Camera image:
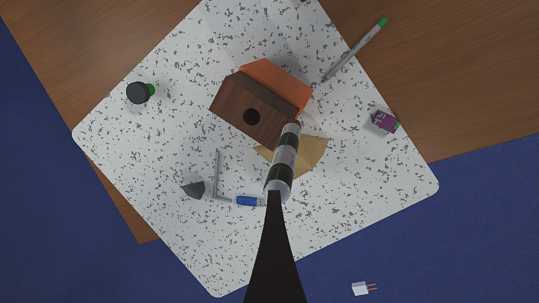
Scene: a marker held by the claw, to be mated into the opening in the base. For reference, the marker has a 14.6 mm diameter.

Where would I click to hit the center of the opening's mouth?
(251, 116)

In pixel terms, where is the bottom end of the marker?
(292, 126)

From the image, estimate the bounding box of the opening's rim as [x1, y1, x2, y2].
[242, 108, 260, 125]

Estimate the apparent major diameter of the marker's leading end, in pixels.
15 px

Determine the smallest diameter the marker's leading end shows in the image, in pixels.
14 px

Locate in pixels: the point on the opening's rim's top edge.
(251, 108)

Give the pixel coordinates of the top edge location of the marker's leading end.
(293, 119)

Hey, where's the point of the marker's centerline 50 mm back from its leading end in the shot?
(287, 149)

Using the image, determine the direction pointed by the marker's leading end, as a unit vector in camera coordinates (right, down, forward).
[0.13, -0.39, 0.91]

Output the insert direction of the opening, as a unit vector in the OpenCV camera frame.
[0.21, -0.35, 0.91]

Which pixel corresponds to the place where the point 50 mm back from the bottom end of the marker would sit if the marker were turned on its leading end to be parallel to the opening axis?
(281, 146)

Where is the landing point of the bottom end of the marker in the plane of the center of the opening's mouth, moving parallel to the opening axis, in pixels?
(296, 120)

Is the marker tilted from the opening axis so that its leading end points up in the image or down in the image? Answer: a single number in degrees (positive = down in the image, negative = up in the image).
-2

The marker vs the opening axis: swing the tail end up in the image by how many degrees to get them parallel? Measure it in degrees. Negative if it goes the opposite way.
2
